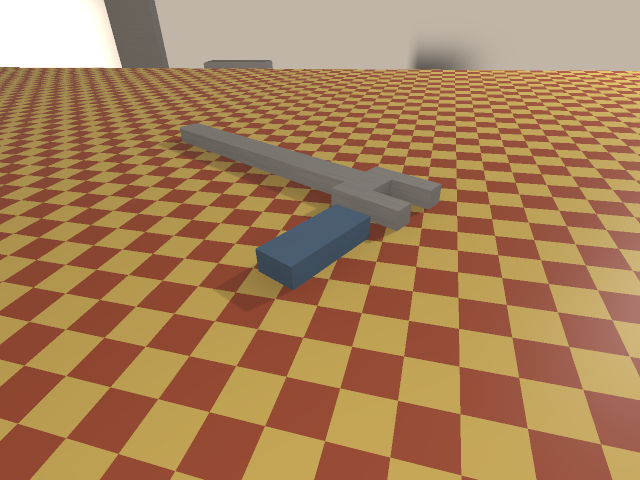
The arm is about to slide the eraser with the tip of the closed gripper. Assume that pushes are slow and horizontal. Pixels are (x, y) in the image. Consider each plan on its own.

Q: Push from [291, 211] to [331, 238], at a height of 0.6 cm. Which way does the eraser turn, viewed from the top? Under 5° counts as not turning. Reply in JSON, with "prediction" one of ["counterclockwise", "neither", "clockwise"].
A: {"prediction": "clockwise"}

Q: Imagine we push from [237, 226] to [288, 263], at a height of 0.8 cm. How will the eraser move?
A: It slides, and turns counterclockwise by about 30° (seen from above).

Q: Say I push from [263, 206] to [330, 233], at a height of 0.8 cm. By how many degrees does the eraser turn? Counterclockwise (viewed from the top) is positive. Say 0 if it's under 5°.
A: -33

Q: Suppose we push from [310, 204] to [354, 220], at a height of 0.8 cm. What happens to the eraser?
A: It slides, and turns clockwise by about 30° (seen from above).
